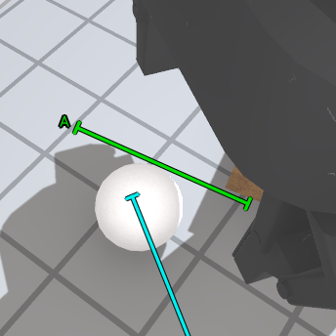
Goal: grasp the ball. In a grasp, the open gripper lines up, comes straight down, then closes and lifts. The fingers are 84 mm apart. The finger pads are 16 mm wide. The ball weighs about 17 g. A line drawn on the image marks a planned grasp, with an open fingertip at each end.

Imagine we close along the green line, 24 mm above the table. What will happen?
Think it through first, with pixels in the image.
Open fingertips: (76, 127) and (247, 203)
Way in: clear.
The fingers overlap it by 8 mm from their tips.
They meet a corner or a slope.
That's too steep for friction to hold.
Answer: It slips out as the fingers close.
